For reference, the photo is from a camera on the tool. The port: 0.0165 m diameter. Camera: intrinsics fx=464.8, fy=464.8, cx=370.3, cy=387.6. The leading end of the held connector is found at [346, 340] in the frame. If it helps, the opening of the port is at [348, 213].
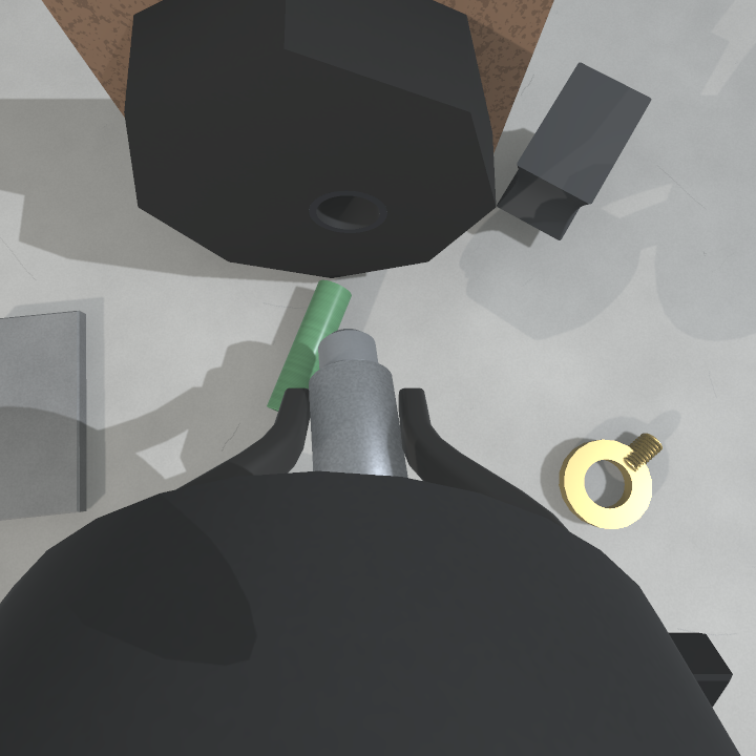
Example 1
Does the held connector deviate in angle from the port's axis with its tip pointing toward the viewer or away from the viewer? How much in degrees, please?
away, 21 degrees
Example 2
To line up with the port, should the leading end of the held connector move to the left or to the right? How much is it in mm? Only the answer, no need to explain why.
right, 0.2 mm
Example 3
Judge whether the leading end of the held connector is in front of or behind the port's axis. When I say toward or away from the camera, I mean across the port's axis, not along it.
behind
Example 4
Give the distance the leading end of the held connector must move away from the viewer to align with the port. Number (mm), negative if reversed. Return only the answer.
-15.9
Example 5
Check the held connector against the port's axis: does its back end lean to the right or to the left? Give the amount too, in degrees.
right, 5 degrees
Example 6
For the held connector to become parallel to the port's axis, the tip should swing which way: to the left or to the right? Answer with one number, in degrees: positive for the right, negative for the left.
5
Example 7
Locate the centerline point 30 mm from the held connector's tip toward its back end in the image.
[356, 437]
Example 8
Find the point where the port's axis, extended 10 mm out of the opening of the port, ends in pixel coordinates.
[347, 249]
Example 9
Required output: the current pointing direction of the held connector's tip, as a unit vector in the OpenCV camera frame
[-0.11, -0.86, 0.50]
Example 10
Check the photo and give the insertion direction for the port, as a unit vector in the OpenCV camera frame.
[0.00, -0.99, 0.16]
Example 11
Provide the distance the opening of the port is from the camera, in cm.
12.9 cm
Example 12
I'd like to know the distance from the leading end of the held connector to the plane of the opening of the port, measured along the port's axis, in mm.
29.8 mm
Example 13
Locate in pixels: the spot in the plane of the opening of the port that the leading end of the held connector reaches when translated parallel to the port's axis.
[347, 242]
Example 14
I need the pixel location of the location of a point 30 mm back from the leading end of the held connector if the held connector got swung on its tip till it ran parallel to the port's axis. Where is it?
[345, 447]
